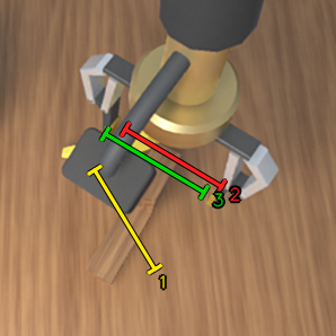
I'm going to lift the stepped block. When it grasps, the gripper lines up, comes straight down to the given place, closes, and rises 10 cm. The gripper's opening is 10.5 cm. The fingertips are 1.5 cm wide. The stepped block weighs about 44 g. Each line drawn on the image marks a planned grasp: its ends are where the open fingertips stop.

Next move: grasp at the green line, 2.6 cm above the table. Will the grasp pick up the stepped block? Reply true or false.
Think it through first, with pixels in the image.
Open fingertips: (105, 133) and (204, 192)
Way in: clear.
The fingers overlap it by 1.6 cm from their tips.
Width at the pads: 2.7 cm
Once gripped, the pads press on it head-on.
Weight: about 44 g
Center of mass: (144, 195), 2.9 cm horizontally from the middle of where it's gripped
The pads can hold that.
Answer: true
